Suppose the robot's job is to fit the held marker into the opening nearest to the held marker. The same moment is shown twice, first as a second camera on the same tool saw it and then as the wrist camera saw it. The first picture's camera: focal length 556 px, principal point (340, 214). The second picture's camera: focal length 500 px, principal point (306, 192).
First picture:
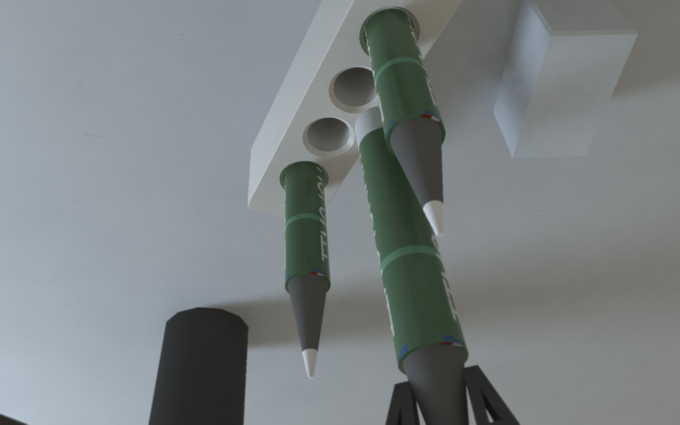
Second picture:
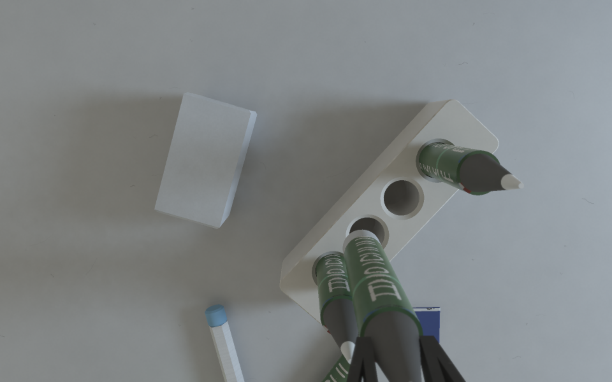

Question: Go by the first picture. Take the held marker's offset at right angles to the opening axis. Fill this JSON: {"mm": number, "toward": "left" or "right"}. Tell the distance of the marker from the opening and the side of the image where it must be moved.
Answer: {"mm": 5.4, "toward": "left"}

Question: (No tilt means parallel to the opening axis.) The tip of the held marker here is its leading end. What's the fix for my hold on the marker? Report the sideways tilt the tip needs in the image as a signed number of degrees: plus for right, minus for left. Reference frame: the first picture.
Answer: 1.5°

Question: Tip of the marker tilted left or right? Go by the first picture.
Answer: Left
